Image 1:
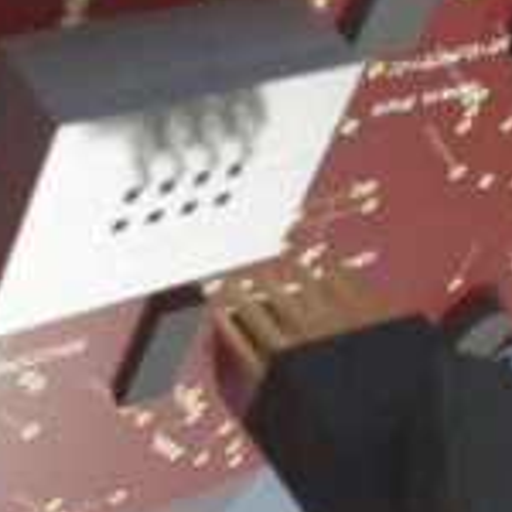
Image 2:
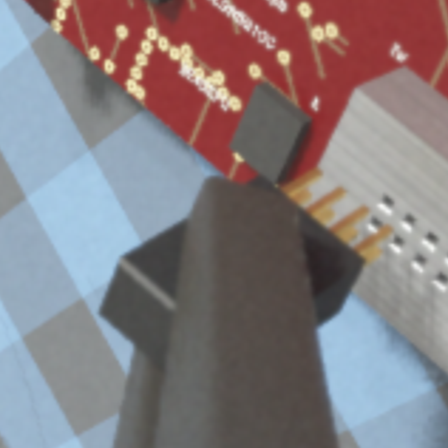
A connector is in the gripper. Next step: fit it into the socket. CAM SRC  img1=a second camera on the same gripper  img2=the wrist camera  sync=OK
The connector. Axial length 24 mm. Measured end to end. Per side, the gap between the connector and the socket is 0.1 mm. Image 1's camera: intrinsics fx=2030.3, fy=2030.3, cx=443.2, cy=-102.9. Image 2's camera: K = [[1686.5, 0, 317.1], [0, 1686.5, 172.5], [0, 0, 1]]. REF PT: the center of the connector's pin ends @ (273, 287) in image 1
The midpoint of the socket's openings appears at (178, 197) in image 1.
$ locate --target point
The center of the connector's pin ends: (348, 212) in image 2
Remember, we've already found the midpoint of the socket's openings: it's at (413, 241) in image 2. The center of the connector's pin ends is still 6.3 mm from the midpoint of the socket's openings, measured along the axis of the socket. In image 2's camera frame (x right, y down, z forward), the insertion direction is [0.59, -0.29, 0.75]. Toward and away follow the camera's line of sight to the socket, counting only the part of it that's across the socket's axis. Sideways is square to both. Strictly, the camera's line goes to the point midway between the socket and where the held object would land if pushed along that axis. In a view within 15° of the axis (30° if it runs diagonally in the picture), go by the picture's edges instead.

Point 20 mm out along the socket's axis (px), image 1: (367, 449)
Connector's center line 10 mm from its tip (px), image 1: (363, 407)
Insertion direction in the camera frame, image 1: [-0.59, -0.61, 0.53]
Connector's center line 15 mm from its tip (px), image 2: (237, 285)
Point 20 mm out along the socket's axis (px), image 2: (269, 325)
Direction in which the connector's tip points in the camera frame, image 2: [0.57, -0.35, 0.74]
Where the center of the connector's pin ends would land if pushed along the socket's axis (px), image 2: (391, 189)
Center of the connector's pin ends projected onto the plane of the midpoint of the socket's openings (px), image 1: (218, 215)

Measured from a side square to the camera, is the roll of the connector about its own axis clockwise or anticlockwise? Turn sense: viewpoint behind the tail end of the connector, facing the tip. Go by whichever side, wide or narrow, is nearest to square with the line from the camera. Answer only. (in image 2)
Anticlockwise

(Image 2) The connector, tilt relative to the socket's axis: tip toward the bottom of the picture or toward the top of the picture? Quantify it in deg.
4° up
